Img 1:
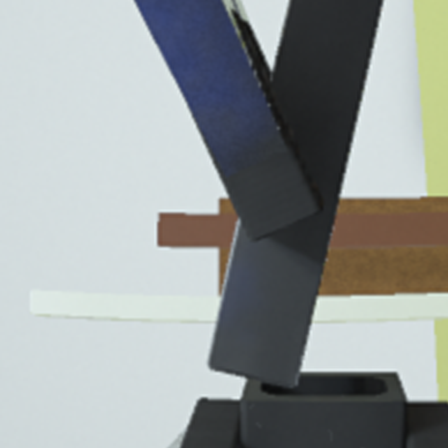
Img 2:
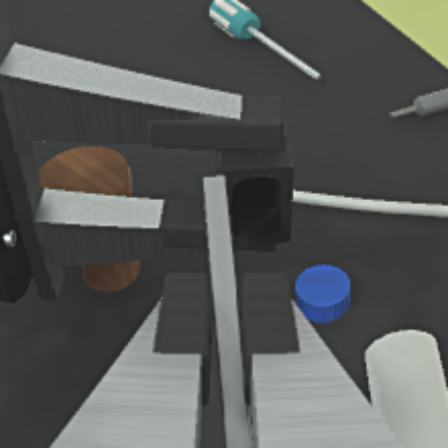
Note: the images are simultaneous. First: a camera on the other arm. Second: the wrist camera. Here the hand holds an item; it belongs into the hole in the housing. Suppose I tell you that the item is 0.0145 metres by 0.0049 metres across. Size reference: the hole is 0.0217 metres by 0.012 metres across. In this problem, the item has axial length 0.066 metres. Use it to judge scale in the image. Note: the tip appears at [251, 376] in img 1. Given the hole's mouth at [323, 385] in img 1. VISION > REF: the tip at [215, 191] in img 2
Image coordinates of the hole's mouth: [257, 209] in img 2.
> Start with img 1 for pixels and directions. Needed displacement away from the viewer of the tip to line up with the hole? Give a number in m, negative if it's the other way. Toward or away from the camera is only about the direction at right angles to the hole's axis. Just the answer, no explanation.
0.010
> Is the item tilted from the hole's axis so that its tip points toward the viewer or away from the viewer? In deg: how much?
0°
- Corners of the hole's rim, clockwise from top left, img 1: [262, 375], [383, 375], [390, 396], [257, 395]
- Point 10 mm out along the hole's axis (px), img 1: [324, 330]
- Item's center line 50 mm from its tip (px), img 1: [320, 70]
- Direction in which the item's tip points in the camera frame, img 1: [-0.22, 0.97, -0.12]
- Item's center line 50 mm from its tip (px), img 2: [234, 399]
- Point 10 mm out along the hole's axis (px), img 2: [261, 238]
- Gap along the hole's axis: 0.005 m
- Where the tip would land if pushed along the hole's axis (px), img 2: [214, 178]
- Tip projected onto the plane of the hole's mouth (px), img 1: [251, 403]
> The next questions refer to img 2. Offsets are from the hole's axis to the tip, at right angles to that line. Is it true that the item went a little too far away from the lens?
No
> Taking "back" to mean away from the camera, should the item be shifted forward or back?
back
